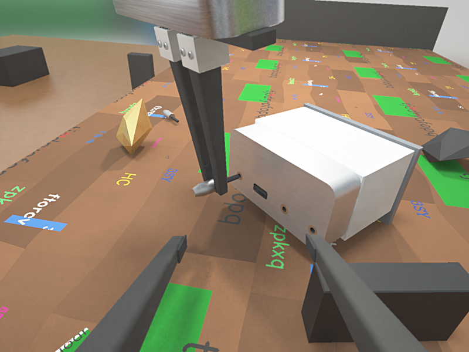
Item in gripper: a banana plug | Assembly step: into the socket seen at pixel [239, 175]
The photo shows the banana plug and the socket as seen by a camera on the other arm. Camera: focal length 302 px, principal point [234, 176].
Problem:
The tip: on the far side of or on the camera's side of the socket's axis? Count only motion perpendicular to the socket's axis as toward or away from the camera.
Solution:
Camera's side
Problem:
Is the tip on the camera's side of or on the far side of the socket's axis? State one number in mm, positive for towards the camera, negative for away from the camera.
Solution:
+12.0
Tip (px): [238, 176]
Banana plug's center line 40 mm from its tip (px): [194, 192]
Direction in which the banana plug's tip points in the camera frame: [0.80, -0.29, 0.52]
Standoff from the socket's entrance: 8.9 mm
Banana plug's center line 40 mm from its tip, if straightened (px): [194, 192]
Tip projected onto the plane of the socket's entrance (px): [246, 173]
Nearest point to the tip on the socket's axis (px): [231, 178]
